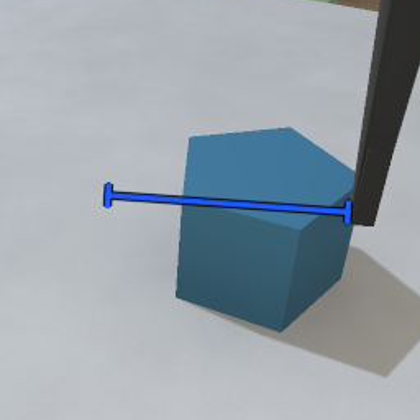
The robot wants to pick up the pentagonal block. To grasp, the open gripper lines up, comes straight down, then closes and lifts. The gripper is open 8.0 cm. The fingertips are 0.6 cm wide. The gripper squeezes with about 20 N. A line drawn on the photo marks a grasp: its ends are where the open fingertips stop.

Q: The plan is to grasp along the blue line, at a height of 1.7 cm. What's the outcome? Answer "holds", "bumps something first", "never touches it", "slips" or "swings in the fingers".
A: holds
